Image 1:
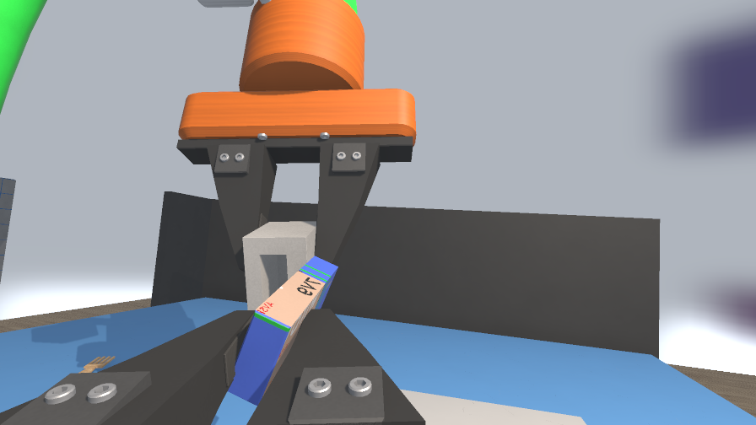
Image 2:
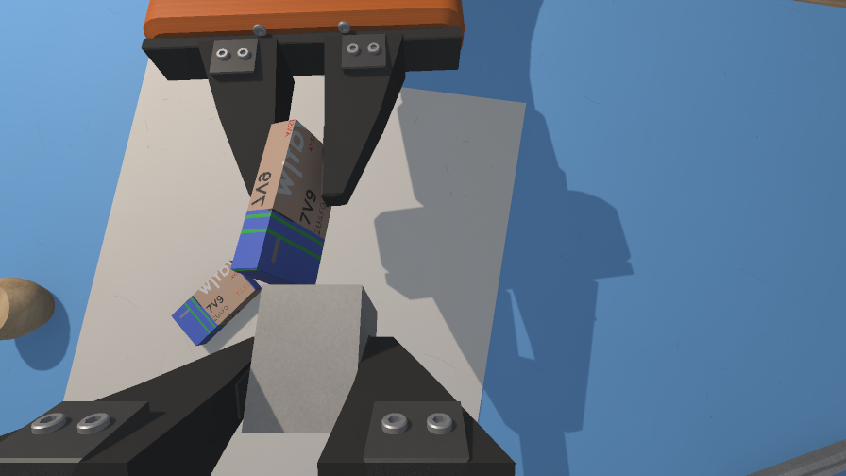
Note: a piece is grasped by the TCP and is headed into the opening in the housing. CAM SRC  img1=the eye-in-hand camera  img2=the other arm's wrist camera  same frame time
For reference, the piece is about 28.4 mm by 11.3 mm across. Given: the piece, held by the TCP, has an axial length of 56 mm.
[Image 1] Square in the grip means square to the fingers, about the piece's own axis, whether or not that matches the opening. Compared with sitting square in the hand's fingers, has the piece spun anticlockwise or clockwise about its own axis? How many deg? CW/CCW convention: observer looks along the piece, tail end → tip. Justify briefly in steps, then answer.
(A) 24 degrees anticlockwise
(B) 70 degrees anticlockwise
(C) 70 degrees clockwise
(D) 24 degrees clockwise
Across its tip, its midline runs from (304, 284) to (325, 294)
Square in the fingers, that would run from (303, 288) to (326, 289)
So it's rolled about 24° clockwise
So: D
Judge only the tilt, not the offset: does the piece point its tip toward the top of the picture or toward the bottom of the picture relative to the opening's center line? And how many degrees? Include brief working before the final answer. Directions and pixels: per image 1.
Tip at (315, 289)
50 mm back along its center line: (265, 348)
If it were straight, that would be at (282, 349)
The difference has a component of 0.6 px toward the bottom of the picture
At about 3.04 px/mm, that's 0.6 / 3.04 = 0.2 mm
Its tail end leans asin(0.2 / 50) = 0° that way
So: 0 degrees
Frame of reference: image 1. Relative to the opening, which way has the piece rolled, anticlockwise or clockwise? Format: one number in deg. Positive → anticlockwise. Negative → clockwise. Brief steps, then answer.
Across its tip, its midline runs from (304, 284) to (325, 294)
Matched to the opening, that would run from (303, 288) to (326, 289)
So it's rolled about 24° clockwise
So: -24
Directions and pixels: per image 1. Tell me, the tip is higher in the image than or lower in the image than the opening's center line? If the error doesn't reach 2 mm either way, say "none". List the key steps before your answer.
Tip at (315, 289), opening at (274, 285)
Gap along the axis ≈ 6.4 mm
Pushed straight in, it lands at (317, 284)
Its miss has a component of 2.0 px toward the top of the picture
Scale that way ≈ 2.1 px/mm
Offset = 2.0 / 2.1 = 1.0 mm
So: none
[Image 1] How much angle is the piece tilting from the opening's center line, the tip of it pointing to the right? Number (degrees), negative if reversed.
6
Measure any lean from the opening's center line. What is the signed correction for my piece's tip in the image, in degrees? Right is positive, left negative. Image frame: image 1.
-6°
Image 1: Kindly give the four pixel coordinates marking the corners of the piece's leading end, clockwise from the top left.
(315, 257), (337, 266), (314, 320), (293, 310)
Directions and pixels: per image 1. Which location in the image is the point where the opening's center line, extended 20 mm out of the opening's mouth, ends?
(259, 303)
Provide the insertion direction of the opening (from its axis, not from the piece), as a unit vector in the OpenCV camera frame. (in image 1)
[0.03, -0.16, 0.99]
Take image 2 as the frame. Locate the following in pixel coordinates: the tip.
(274, 282)
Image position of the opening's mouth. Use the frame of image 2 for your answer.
(331, 301)
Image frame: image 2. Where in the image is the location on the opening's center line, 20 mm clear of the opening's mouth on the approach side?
(336, 245)
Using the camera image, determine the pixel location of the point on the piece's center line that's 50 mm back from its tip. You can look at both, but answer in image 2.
(305, 156)
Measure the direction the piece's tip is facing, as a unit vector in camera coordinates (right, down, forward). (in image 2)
[-0.11, 0.93, -0.35]
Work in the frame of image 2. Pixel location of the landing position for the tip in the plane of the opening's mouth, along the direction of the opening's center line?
(272, 300)
